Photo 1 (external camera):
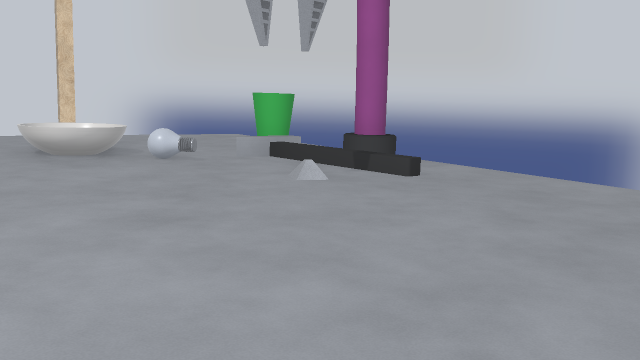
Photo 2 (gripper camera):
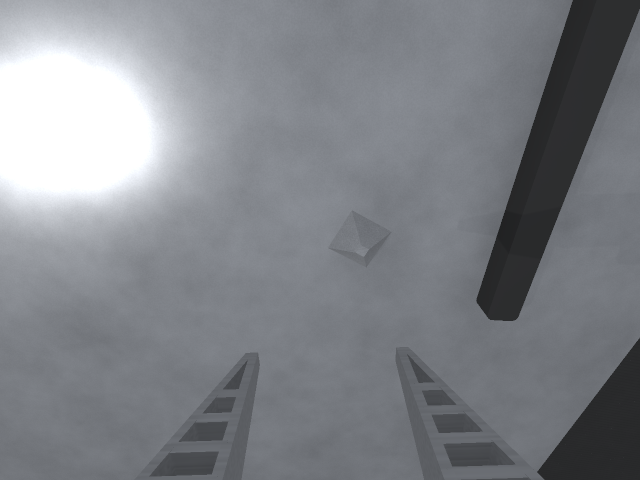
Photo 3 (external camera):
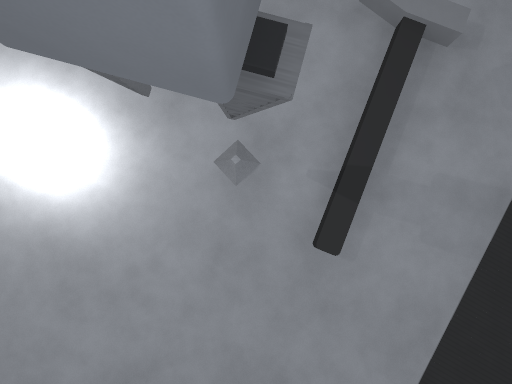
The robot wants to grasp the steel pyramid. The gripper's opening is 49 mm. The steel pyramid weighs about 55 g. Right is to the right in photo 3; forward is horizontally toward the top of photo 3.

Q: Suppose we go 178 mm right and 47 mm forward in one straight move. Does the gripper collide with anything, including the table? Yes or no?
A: No
